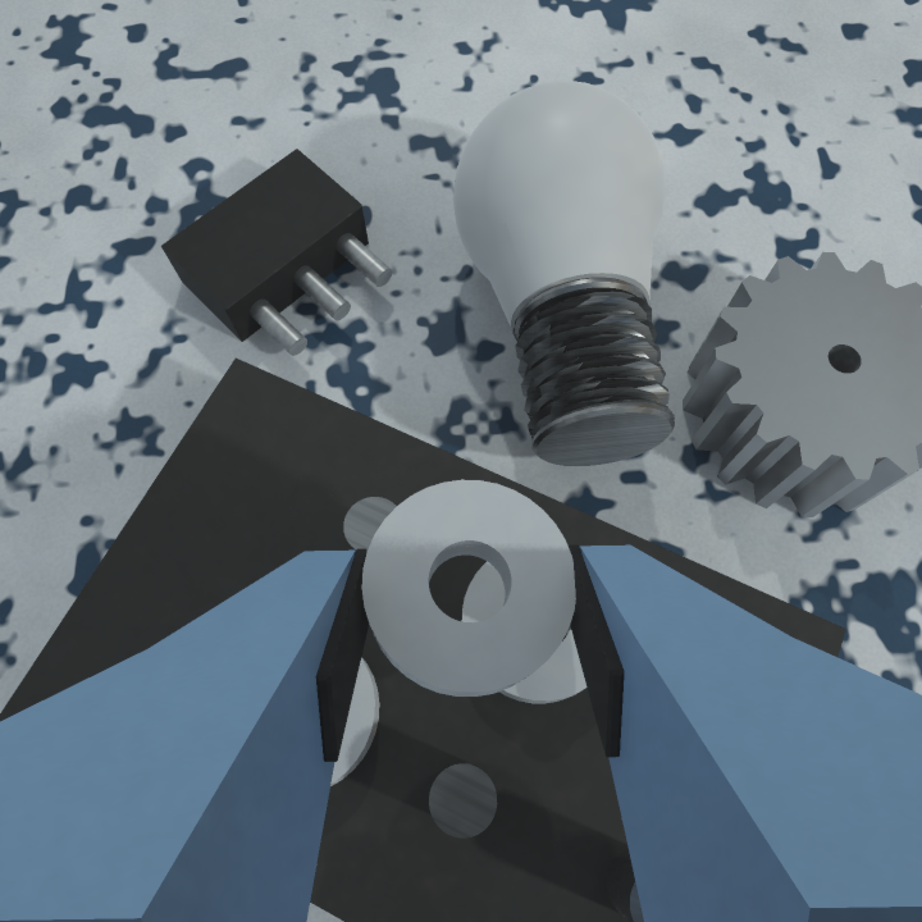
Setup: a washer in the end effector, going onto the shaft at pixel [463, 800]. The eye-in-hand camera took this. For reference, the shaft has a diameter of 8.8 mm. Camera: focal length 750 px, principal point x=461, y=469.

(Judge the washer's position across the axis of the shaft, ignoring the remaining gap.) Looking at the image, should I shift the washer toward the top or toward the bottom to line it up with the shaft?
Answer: Shift it toward the bottom of the image.
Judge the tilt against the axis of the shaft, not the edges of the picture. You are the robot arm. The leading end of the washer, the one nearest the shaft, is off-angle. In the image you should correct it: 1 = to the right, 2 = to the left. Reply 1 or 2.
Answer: 1
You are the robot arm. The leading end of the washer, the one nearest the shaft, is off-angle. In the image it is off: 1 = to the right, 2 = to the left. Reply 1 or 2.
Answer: 2
